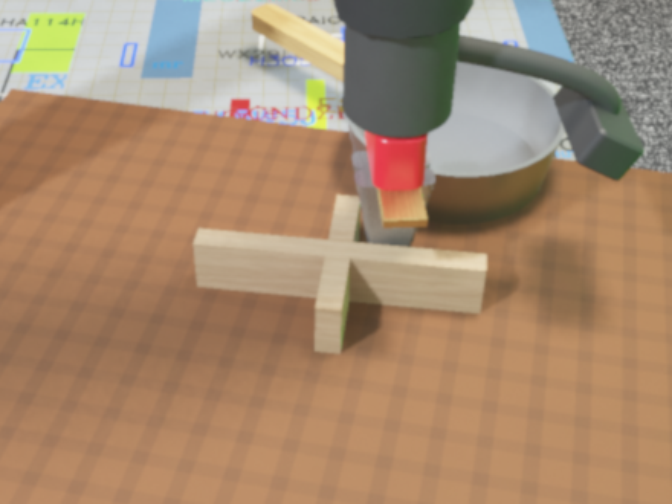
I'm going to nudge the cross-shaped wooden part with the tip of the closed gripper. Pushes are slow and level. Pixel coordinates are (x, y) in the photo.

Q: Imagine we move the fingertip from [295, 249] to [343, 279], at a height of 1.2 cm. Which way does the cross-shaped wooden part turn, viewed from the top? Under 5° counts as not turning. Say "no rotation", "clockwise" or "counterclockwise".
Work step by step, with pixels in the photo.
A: In the photo, it goes mostly right.
The center of mass is at [338, 270]. Projected to the push's height, it's at [338, 276].
The push's line passes through the center of mass.
Pushing right, through the center of mass, slides it with almost no turn.
Answer: no rotation
